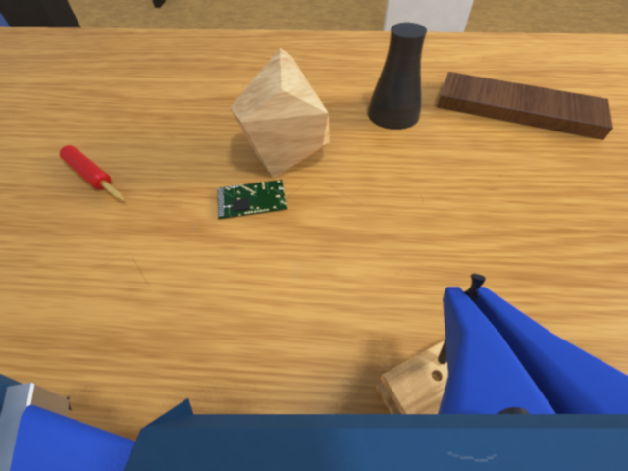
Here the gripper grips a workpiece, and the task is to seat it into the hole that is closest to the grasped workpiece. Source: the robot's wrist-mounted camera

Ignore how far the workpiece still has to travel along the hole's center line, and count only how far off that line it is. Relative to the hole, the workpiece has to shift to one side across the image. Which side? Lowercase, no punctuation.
left

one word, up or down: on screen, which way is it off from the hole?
up

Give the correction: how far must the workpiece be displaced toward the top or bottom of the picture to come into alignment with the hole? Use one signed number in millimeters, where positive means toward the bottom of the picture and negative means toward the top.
+5.2 mm

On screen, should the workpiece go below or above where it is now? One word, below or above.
below

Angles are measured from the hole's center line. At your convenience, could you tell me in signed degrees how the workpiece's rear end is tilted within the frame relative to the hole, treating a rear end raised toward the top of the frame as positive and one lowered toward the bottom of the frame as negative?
+2°

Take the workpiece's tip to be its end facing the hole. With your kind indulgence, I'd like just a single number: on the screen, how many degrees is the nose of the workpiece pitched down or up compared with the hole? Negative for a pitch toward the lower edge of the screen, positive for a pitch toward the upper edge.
-2°

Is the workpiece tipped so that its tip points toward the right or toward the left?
Its tip points toward the right.
